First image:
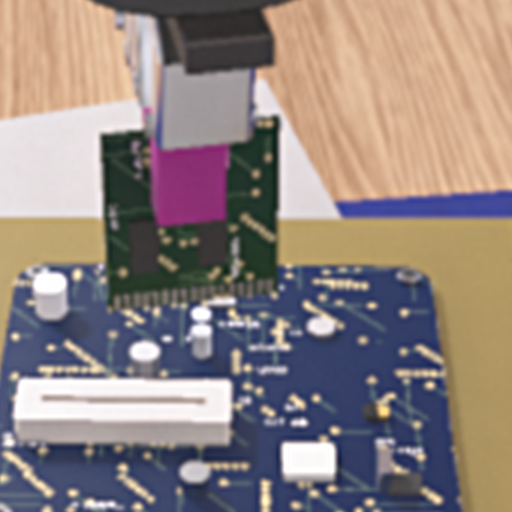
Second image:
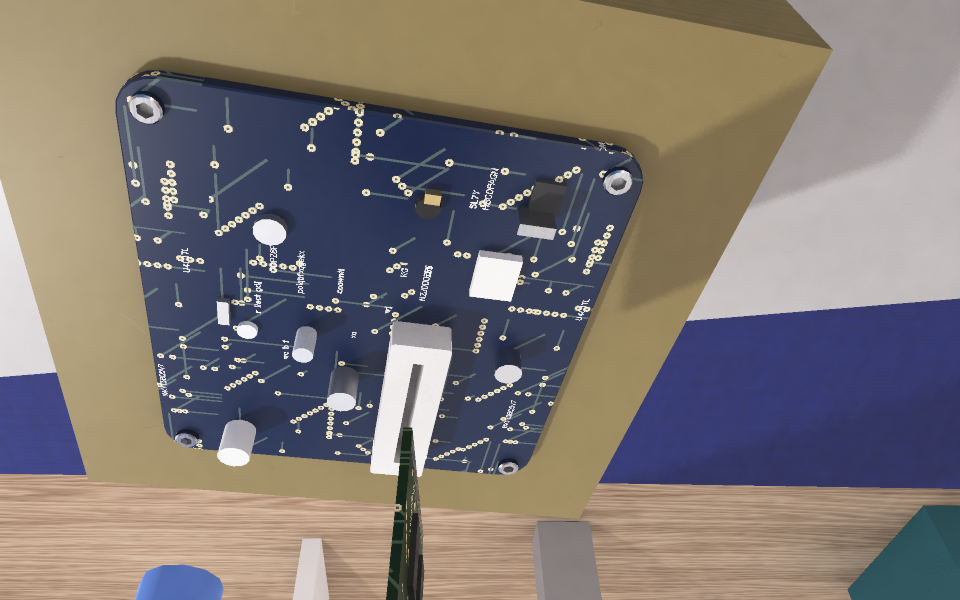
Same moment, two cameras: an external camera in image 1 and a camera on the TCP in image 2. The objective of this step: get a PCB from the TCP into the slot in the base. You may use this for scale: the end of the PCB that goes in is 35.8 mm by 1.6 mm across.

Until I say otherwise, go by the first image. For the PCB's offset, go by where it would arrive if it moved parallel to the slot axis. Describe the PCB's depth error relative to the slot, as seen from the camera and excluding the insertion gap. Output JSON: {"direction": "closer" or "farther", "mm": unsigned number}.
{"direction": "closer", "mm": 1.4}
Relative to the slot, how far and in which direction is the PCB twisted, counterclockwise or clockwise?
It's twisted 11° counterclockwise.
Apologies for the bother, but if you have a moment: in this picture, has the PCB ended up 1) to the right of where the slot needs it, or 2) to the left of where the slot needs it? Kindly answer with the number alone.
1
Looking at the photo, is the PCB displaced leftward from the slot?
No
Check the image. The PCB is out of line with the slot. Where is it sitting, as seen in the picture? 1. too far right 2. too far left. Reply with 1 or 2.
1
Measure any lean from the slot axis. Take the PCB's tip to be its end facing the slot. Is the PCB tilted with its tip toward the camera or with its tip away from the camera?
It's tilted 2° with its tip toward the camera.
